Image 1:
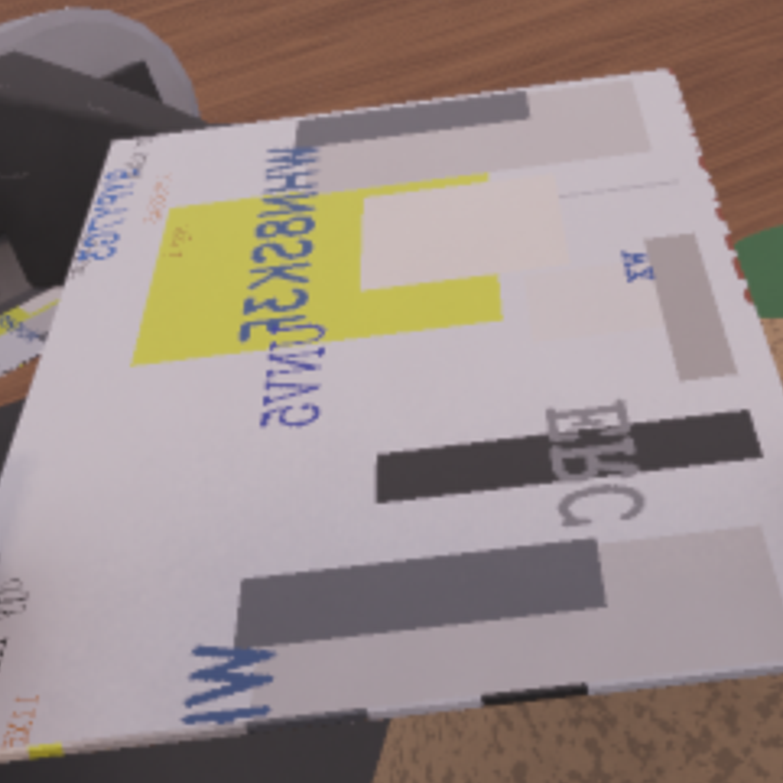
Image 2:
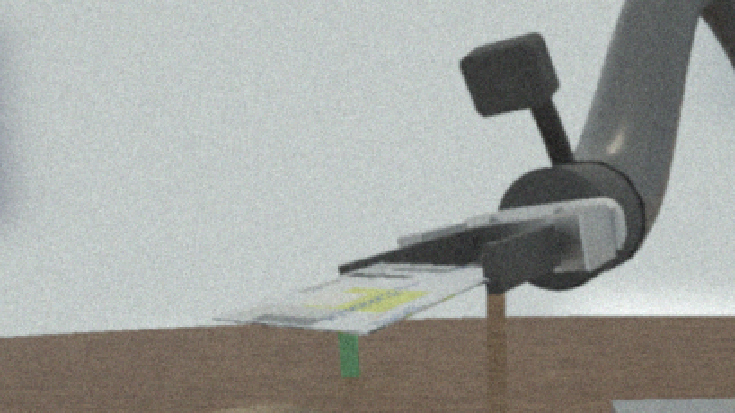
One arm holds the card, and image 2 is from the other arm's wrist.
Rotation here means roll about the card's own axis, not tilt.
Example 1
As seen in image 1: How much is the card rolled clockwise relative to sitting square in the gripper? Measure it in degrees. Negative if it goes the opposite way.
-8

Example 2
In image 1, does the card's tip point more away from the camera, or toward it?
Away

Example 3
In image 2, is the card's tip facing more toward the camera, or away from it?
Toward

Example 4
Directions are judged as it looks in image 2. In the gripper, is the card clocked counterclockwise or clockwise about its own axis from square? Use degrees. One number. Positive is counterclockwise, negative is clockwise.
-8

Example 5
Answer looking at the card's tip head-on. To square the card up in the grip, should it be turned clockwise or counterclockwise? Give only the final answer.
Counterclockwise
